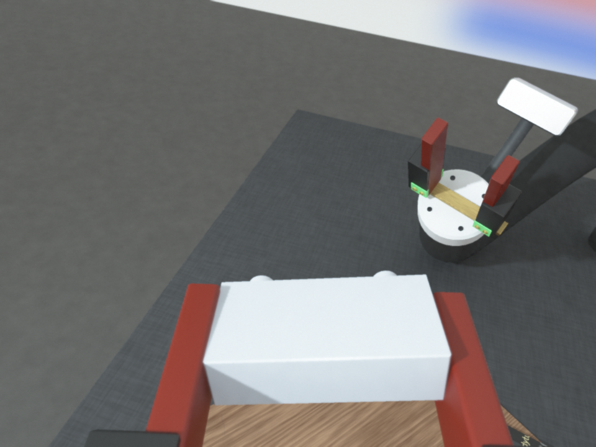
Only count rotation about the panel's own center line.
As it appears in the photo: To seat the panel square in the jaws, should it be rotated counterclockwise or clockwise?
Clockwise

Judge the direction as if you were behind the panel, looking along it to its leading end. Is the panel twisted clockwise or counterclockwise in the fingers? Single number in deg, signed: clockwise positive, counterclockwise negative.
-5
